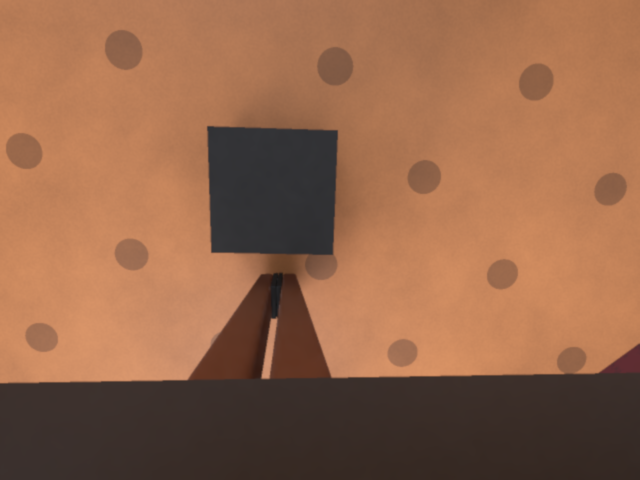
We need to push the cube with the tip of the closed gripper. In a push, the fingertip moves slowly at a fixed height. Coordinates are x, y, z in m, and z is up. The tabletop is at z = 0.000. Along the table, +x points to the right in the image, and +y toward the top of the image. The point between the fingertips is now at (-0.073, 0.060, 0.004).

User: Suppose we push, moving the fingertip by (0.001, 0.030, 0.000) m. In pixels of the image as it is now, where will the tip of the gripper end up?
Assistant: (279, 210)

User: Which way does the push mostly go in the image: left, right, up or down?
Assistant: up

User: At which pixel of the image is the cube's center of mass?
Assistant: (276, 186)

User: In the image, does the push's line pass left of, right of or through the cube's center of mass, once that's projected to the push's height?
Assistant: Through it

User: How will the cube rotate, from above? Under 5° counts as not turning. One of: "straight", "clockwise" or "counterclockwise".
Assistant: straight
